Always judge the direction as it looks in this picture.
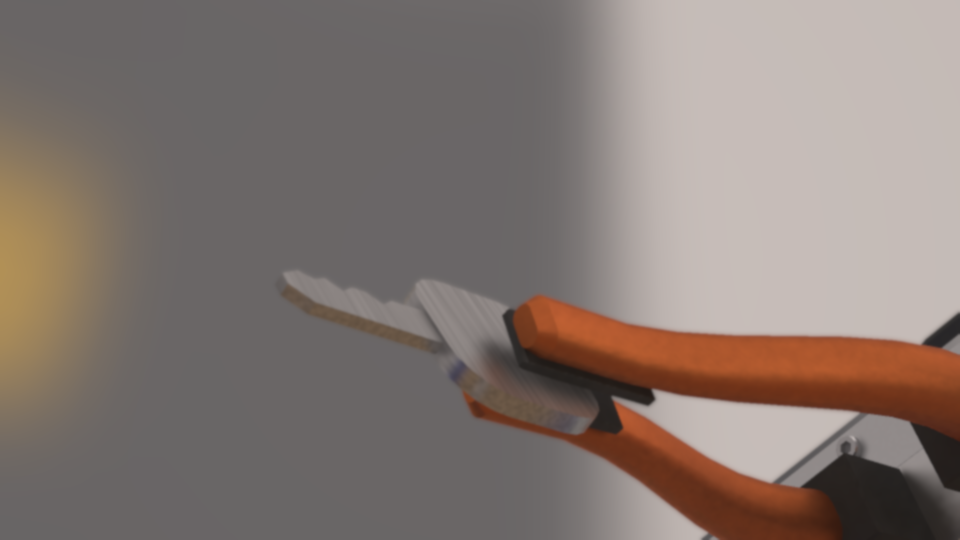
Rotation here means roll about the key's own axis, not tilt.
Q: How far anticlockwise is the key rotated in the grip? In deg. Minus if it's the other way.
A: +14.7
